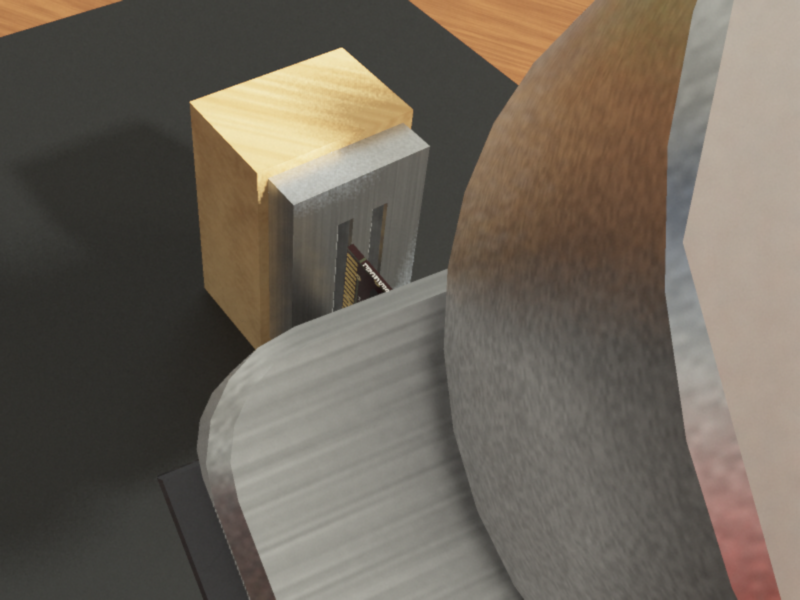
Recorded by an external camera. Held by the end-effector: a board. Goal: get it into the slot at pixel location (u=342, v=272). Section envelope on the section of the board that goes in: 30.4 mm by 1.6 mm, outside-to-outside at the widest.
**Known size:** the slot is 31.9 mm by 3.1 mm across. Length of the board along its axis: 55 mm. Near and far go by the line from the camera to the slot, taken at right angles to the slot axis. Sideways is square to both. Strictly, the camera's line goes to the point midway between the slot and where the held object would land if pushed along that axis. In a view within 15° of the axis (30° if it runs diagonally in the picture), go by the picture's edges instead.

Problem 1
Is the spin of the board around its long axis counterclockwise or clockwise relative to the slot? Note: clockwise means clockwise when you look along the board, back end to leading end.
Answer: counterclockwise
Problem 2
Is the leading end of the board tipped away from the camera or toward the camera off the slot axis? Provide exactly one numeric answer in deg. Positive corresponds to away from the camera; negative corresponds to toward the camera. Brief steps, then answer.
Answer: Leading end at (346, 280)
10 mm back along its center line: (373, 312)
If it were straight, that would be at (372, 308)
The difference has a component of 3.8 px away from the camera
At about 2.24 px/mm, that's 3.8 / 2.24 = 1.7 mm
Its back end leans asin(1.7 / 10) = 10° that way, so its leading end points toward the camera
Final answer: -10
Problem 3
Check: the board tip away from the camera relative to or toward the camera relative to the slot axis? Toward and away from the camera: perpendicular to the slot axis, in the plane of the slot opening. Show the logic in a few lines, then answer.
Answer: Leading end at (346, 280), slot at (342, 272)
Gap along the axis ≈ 5.0 mm
Pushed straight in, it lands at (333, 267)
Its miss has a component of 9.8 px toward the camera
Scale that way ≈ 2.36 px/mm
Offset = 9.8 / 2.36 = 4.2 mm
Final answer: toward
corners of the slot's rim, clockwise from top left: (339, 226), (351, 220), (344, 314), (333, 320)
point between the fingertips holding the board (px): (442, 389)
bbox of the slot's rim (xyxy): [333, 220, 351, 320]
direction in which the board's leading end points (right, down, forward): [-0.62, -0.71, 0.33]
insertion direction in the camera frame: [-0.61, -0.63, 0.49]
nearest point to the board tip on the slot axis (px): (354, 286)
